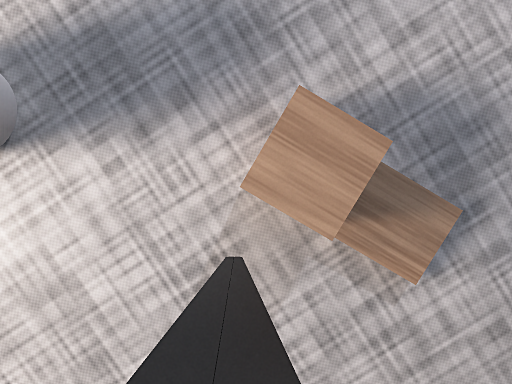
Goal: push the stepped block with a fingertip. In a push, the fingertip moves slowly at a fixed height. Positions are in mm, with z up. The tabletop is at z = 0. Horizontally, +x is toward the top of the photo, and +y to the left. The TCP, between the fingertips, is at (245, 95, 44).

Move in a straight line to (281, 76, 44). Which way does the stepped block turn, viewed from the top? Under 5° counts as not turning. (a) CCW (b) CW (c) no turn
b
